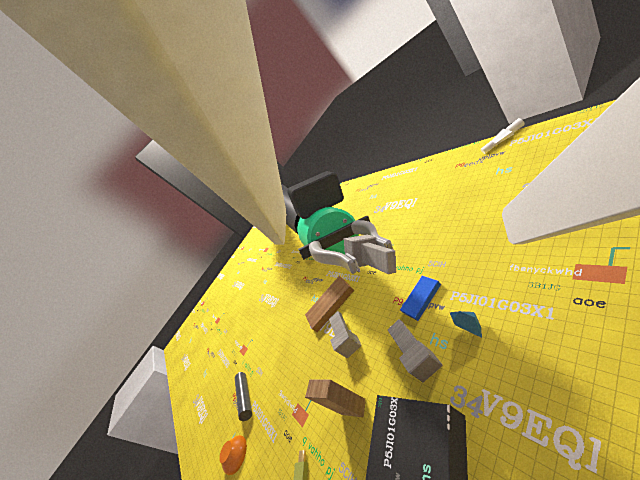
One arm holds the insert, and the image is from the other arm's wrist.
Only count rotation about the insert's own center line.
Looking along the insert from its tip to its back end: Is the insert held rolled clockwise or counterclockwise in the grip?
clockwise
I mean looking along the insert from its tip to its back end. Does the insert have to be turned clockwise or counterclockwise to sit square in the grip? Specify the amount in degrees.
counterclockwise, 18°
